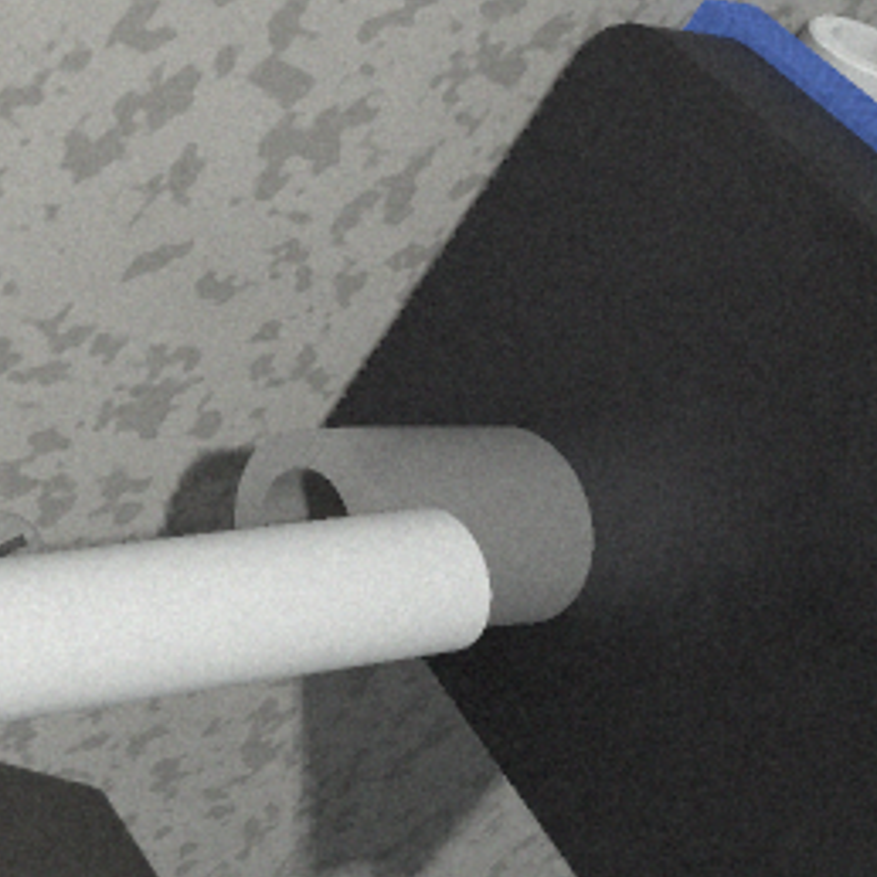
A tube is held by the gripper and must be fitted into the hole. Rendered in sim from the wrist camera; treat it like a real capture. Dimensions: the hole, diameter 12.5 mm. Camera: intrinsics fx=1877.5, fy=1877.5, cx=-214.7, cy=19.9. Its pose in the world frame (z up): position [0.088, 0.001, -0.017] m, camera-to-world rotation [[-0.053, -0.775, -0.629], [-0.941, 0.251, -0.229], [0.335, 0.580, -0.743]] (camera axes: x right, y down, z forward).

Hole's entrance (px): [305, 532]
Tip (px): [438, 578]
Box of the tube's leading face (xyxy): [389, 507, 490, 650]
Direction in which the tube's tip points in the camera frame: [0.91, 0.02, 0.42]
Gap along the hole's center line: 0.7 mm
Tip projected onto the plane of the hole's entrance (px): [444, 577]
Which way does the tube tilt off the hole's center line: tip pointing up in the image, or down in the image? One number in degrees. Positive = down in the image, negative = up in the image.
-3
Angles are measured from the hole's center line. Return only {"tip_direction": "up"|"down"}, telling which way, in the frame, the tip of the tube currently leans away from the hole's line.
{"tip_direction": "up"}
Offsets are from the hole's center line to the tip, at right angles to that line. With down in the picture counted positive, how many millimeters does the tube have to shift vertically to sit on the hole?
-4.7 mm
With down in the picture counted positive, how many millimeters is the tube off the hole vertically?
4.7 mm
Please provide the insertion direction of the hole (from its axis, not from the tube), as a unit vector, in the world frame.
[-0.42, -0.91, 0.00]
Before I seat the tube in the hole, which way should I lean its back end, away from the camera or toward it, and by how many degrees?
Toward the camera, by 4 degrees.
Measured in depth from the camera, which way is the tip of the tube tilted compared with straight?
Toward the camera
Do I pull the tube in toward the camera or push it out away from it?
Push it out away from the camera, 16.7 mm.
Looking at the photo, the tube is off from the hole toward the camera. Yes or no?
Yes
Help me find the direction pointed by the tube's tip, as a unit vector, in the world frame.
[-0.33, -0.94, 0.00]
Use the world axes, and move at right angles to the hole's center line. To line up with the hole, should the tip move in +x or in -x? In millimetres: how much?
-x, 9.3 mm
